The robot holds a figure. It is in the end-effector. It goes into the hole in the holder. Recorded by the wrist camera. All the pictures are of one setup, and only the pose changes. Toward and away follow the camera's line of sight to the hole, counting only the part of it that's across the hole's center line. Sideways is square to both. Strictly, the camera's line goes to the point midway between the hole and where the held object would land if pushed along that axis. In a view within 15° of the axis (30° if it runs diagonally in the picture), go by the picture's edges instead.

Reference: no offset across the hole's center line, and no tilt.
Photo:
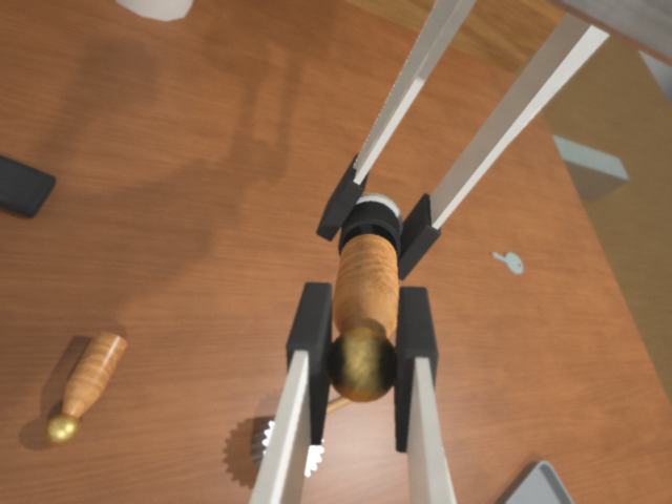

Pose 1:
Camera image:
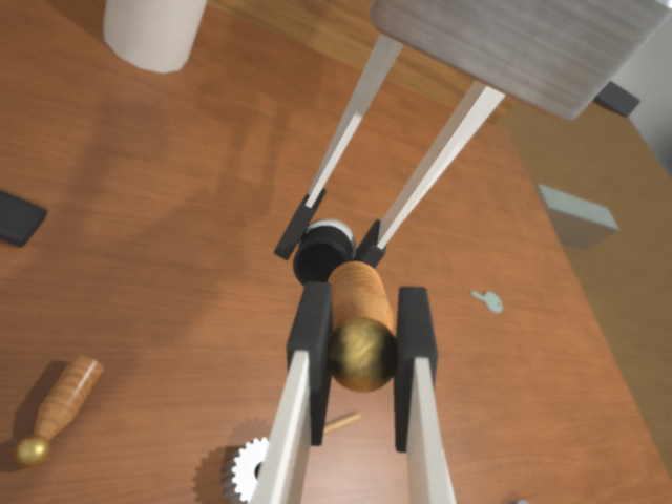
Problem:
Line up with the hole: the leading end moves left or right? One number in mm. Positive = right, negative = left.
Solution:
-13.2
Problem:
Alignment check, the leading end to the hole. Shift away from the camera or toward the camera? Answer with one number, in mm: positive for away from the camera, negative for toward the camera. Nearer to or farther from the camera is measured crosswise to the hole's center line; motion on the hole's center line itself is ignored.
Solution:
3.1
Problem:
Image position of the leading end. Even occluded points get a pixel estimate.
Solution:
[354, 287]
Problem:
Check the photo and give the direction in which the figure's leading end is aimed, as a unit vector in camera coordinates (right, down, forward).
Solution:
[0.01, -0.20, 0.98]

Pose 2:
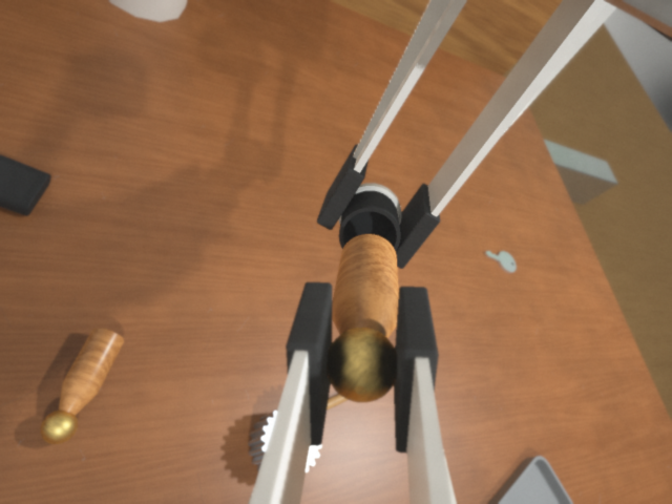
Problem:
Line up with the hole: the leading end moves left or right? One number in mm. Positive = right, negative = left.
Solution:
0.2
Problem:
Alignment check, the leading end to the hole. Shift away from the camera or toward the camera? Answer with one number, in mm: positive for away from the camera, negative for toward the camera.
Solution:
-3.1
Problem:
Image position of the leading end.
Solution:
[368, 259]
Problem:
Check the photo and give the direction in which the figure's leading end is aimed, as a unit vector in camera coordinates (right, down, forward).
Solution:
[0.09, -0.44, 0.90]

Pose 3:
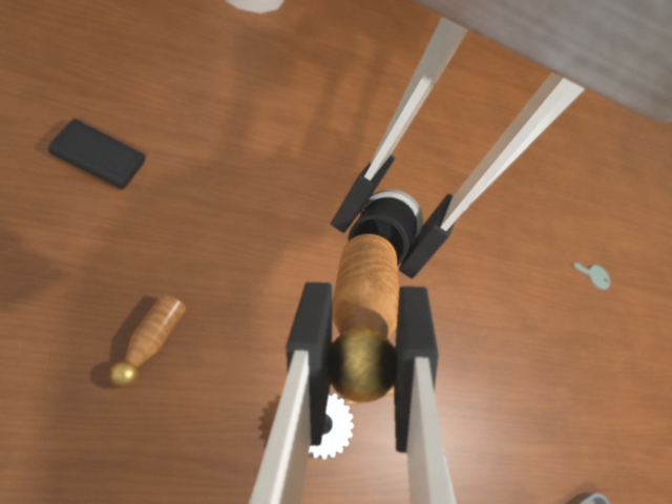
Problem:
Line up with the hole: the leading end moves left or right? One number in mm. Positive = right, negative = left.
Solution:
-0.1
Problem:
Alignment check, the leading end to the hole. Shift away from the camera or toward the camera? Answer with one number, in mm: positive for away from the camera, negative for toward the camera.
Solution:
0.0
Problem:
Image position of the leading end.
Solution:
[368, 259]
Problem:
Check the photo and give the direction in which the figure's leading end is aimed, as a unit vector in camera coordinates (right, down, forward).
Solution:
[0.09, -0.44, 0.90]

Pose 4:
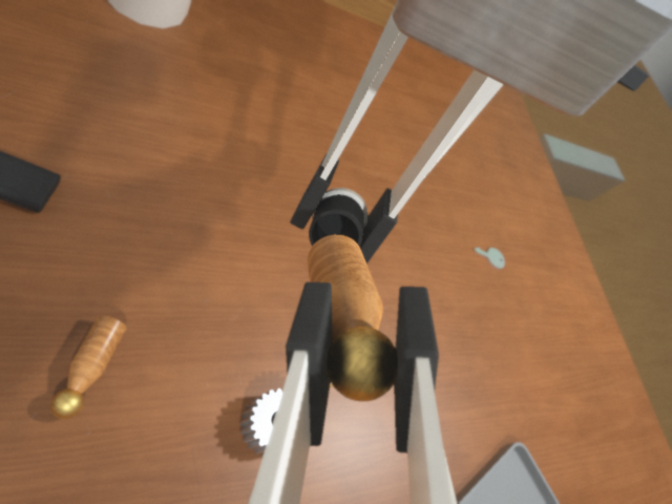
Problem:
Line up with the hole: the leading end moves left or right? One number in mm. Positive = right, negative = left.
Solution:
-1.7
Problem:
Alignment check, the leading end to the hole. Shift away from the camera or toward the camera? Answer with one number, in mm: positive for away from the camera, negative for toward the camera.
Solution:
5.7
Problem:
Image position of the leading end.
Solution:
[334, 259]
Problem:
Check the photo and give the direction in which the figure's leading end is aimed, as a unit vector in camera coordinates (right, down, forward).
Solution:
[-0.12, -0.43, 0.90]

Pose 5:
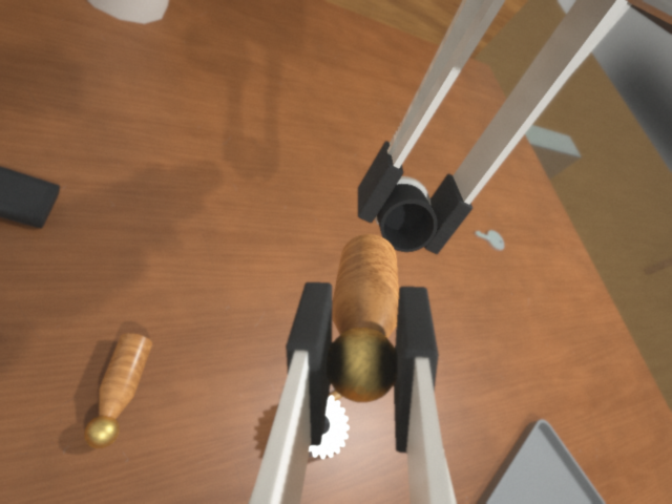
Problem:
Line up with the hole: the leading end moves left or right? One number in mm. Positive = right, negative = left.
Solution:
16.3
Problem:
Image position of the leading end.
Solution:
[368, 259]
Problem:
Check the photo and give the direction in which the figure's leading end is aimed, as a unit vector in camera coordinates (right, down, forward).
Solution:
[0.09, -0.44, 0.90]

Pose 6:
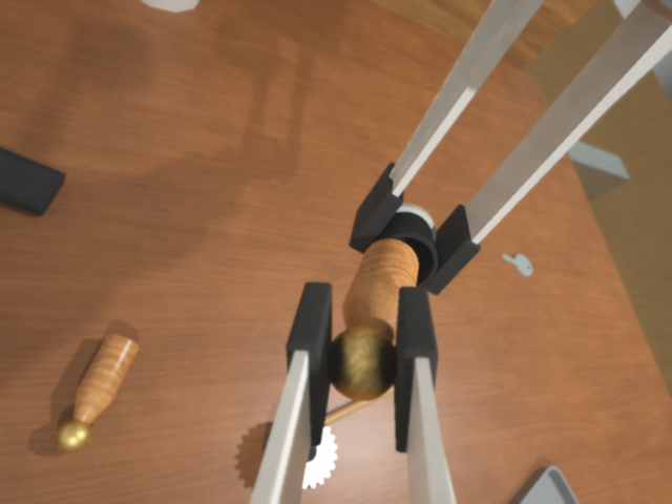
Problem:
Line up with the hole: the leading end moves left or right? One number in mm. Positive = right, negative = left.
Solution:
4.8
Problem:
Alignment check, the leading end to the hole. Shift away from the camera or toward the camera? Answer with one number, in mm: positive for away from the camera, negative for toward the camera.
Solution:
0.8
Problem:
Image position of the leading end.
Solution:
[390, 264]
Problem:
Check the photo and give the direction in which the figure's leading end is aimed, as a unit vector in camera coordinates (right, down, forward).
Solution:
[0.23, -0.40, 0.89]

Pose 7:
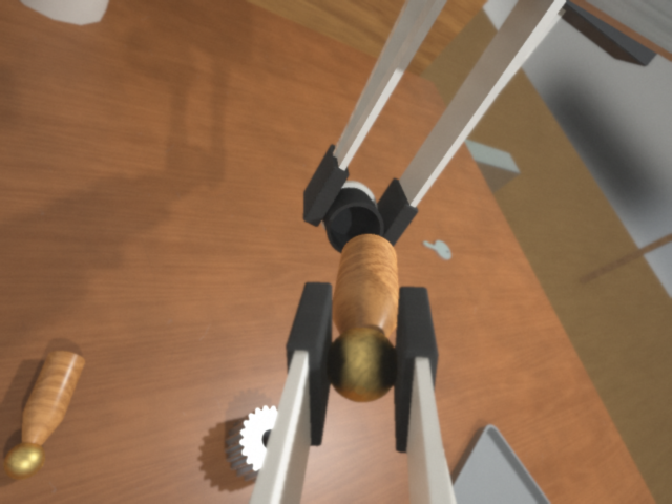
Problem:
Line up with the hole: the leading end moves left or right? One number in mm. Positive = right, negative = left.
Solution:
-0.5
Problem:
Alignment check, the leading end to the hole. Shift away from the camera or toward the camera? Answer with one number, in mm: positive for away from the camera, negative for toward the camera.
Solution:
-1.7
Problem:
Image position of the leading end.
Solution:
[368, 259]
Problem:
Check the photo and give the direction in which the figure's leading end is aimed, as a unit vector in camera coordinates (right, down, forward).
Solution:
[0.09, -0.44, 0.90]
